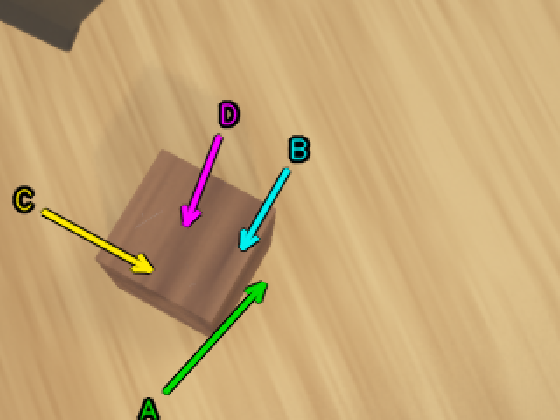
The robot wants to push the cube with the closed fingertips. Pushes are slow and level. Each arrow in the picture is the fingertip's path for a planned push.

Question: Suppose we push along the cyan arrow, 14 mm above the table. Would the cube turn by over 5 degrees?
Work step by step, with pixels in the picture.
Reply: The push goes from (286, 170) to (243, 247).
In the picture, it goes mostly down.
The center of mass is at (191, 251).
The push's line passes right of the center of mass.
Pushing down, right of the center of mass, turns it clockwise.
Answer: Yes.
